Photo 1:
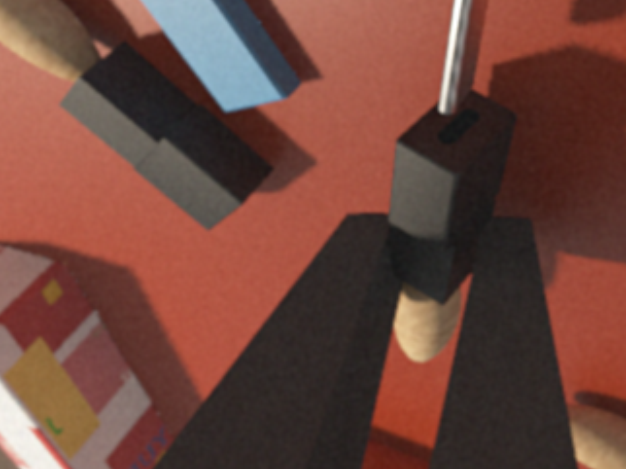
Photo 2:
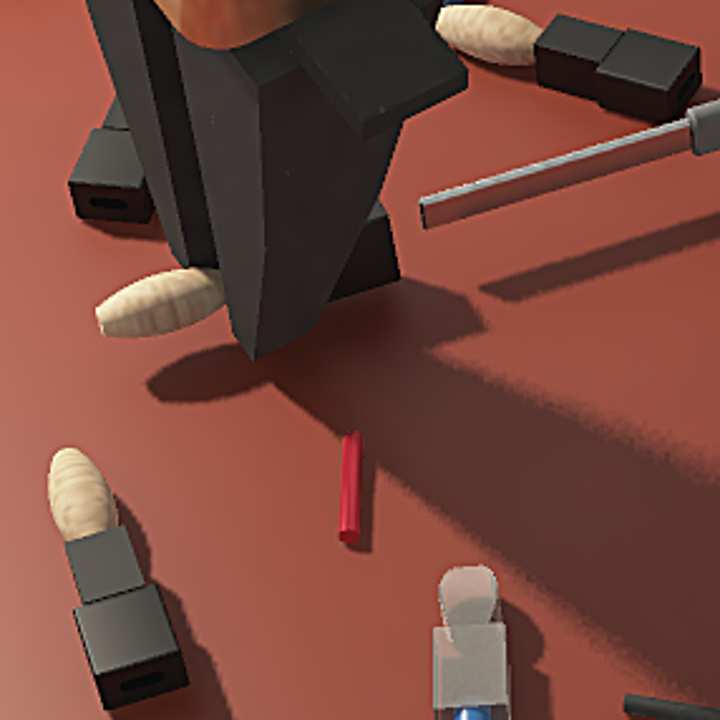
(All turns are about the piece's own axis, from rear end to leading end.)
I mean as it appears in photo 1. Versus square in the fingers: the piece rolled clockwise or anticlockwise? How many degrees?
26° clockwise
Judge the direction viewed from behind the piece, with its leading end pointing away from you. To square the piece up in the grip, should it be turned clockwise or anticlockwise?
clockwise
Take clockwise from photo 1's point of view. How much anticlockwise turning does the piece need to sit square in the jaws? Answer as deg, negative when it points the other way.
26
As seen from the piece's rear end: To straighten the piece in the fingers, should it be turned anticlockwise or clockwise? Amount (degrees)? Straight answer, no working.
26° clockwise
